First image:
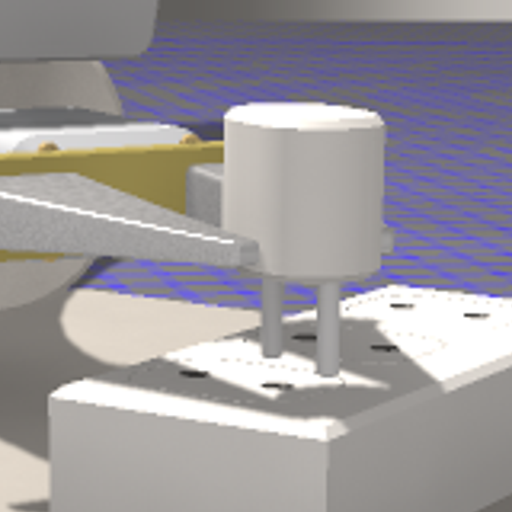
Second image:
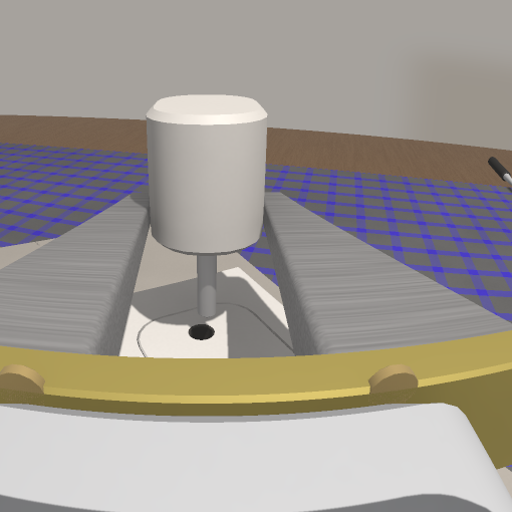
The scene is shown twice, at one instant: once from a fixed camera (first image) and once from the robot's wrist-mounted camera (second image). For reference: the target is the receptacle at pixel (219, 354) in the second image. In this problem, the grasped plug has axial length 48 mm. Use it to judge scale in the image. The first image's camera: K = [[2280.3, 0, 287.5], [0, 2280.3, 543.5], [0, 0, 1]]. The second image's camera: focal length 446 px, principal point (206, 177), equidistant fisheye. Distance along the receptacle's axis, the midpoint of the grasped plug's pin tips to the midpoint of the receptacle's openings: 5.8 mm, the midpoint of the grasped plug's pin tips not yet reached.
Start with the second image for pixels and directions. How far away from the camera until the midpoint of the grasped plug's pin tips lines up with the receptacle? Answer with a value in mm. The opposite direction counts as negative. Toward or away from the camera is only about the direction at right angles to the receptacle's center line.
-18
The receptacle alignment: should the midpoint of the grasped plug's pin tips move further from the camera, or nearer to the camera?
Nearer
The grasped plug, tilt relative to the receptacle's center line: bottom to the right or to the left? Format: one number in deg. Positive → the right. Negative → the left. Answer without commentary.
0.0
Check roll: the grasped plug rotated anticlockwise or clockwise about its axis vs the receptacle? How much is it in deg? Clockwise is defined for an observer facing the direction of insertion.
Clockwise, 26.4°
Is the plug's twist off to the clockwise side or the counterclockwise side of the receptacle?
clockwise
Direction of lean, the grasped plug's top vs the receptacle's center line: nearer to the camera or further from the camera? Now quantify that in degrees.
0.0°
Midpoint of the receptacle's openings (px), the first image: (235, 379)
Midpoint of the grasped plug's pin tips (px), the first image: (298, 366)
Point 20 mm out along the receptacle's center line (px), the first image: (236, 278)
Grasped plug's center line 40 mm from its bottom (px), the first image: (303, 153)
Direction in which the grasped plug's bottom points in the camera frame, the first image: [-0.02, 0.96, 0.28]
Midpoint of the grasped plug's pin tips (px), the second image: (206, 291)
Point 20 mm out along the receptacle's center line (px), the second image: (221, 281)
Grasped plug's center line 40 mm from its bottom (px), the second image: (206, 137)
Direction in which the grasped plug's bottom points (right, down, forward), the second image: [0.00, 0.95, 0.31]
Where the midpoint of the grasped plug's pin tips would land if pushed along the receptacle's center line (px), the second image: (206, 310)
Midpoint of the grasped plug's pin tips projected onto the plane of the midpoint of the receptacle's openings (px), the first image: (298, 396)
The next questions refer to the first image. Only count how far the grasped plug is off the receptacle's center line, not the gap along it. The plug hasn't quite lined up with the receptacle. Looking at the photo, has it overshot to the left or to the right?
It has overshot to the right.
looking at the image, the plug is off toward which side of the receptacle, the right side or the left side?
the right side
